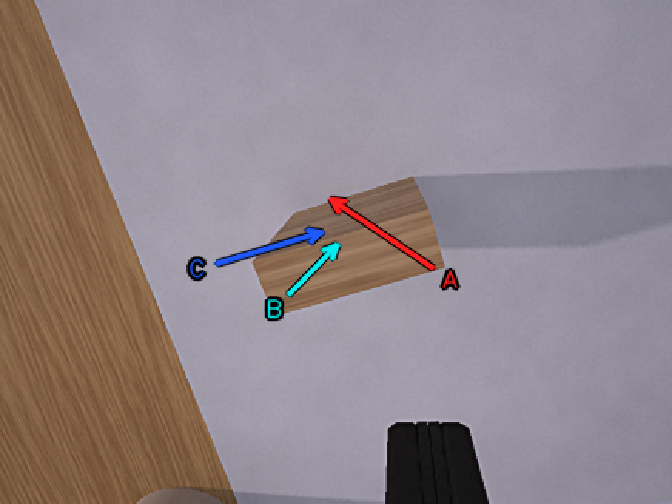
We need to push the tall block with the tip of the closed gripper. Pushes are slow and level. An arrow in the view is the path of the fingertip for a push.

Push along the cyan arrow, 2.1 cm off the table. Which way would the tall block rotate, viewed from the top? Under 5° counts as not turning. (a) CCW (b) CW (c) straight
b
